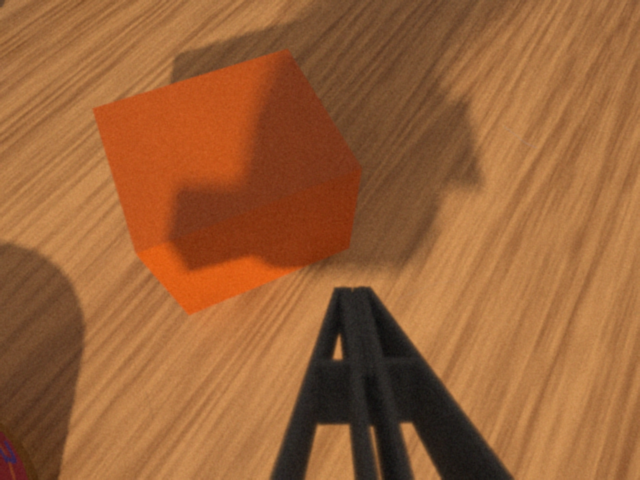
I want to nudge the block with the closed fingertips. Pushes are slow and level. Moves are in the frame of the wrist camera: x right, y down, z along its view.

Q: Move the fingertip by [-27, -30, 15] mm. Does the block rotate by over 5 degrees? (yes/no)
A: no

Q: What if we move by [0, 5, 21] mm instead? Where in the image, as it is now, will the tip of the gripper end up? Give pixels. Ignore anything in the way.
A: [345, 313]

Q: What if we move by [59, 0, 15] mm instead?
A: [549, 300]
